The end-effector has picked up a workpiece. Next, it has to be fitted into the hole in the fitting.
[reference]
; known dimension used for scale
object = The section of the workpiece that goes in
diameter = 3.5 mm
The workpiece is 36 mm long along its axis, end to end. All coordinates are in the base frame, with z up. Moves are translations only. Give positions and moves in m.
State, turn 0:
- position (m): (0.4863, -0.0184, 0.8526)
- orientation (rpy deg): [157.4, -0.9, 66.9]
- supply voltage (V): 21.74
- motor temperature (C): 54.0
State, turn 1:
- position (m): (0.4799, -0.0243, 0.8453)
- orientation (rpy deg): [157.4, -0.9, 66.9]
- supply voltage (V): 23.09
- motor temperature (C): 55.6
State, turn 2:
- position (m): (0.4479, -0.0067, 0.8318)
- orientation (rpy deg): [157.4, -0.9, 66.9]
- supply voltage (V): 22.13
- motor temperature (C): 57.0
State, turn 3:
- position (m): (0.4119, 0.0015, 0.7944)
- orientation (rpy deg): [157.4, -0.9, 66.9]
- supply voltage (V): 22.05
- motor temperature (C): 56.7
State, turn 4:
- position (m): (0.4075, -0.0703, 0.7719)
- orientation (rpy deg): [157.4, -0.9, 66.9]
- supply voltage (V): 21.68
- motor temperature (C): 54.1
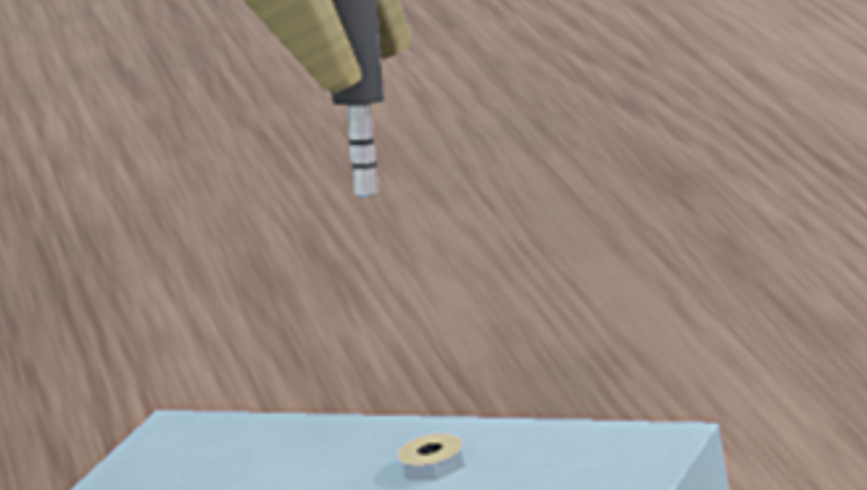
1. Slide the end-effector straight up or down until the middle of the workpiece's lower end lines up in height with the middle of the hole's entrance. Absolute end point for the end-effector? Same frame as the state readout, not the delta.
(0.4075, -0.0703, 0.7311)
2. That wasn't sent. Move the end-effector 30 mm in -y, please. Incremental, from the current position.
(0.0000, -0.0300, 0.0000)
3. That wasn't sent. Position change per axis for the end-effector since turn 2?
(-0.0404, -0.0636, -0.0599)
